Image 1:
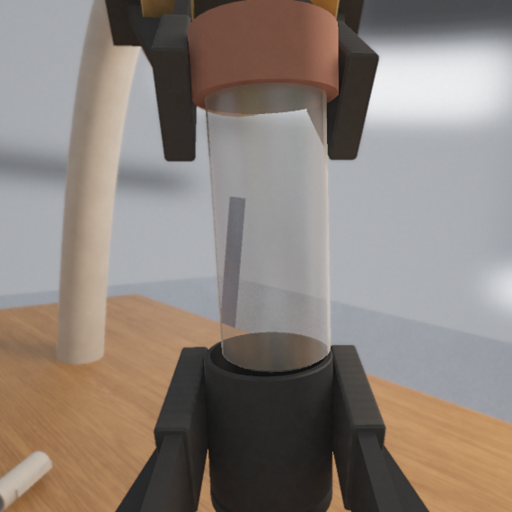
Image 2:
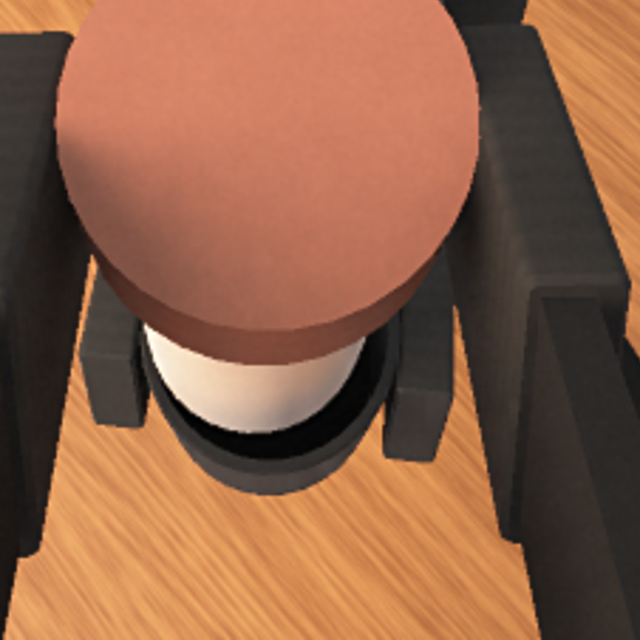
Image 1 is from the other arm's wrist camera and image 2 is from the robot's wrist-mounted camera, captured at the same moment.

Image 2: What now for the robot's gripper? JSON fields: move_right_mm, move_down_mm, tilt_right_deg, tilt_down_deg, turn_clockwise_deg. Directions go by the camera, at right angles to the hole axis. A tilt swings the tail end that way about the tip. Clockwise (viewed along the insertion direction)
{"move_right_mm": 1.9, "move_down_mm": 1.5, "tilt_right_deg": -1, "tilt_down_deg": 2, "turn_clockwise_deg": 0}
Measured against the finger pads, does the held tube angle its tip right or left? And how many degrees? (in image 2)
Left, 1°
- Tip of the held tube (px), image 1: [276, 350]
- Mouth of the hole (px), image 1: [268, 351]
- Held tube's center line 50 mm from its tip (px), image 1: [267, 146]
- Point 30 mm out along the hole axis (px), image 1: [265, 235]
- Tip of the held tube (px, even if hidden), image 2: [256, 311]
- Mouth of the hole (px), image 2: [270, 325]
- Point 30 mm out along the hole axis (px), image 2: [270, 274]
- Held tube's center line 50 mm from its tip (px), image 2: [263, 194]
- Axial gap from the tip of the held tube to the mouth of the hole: 0.0008 m
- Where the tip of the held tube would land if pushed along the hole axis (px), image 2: [256, 313]
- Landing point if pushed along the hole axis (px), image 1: [276, 353]
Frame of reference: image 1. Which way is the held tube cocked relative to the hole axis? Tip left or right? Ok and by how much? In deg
Right, 1°
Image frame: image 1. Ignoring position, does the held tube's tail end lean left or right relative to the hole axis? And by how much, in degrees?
Left, 1°
